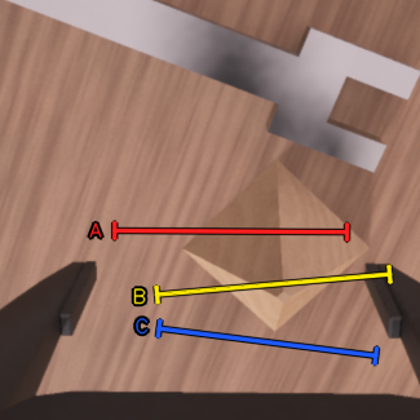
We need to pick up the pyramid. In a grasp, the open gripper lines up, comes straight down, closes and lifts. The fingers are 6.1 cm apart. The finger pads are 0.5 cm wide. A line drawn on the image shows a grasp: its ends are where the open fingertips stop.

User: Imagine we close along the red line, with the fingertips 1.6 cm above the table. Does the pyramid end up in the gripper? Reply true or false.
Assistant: false
